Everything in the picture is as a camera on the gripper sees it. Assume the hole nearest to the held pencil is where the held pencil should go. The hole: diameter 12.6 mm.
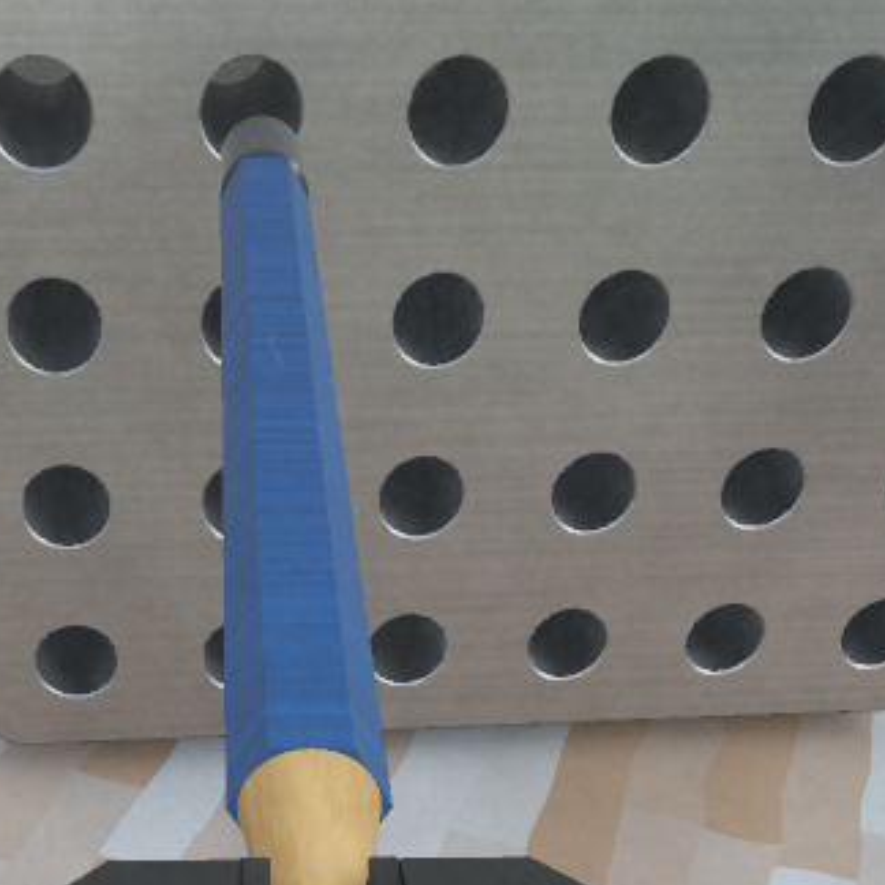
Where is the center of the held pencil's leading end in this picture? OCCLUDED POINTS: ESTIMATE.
[261, 158]

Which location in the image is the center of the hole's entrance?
[251, 113]

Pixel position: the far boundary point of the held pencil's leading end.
[272, 191]

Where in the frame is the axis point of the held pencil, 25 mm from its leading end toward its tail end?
[266, 230]

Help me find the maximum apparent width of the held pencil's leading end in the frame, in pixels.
71

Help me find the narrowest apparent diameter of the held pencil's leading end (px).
66

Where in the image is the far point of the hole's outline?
[268, 164]

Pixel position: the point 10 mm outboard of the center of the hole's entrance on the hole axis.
[259, 137]

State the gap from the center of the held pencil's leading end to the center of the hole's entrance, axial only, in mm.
13.1

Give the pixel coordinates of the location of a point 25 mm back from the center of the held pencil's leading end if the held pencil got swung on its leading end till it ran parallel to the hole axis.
[285, 230]

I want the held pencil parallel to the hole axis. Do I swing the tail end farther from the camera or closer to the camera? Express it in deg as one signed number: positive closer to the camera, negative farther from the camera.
-2

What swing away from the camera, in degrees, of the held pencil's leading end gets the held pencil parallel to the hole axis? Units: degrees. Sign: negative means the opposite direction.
-2

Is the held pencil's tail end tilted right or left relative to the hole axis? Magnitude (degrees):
4° left

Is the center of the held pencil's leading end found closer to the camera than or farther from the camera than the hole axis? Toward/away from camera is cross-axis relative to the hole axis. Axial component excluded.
Farther
